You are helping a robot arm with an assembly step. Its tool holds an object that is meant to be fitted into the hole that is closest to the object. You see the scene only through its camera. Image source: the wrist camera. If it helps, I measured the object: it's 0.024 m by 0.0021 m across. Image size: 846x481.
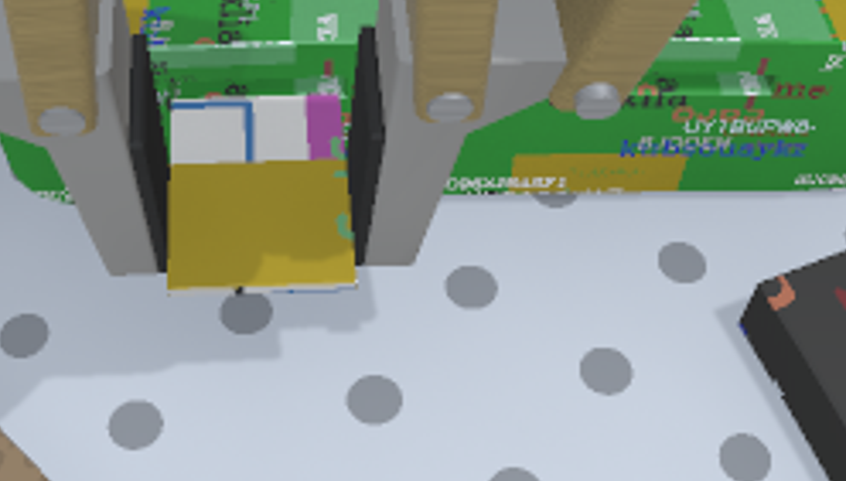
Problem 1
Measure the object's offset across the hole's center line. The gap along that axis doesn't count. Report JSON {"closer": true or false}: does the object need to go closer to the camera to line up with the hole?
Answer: {"closer": false}

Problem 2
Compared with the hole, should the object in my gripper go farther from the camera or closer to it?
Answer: It should go farther from the camera.

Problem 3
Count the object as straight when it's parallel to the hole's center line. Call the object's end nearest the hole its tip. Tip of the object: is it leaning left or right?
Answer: Left.

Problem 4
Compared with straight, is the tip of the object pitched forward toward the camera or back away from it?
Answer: The tip is pitched forward toward the camera.

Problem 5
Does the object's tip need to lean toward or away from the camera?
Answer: It needs to lean away from the camera.

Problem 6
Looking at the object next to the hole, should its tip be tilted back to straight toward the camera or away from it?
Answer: Its tip should be tilted back away from the camera.

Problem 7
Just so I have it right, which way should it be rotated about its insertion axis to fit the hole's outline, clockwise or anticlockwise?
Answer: Anticlockwise

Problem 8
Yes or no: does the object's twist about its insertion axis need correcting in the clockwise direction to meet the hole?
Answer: No
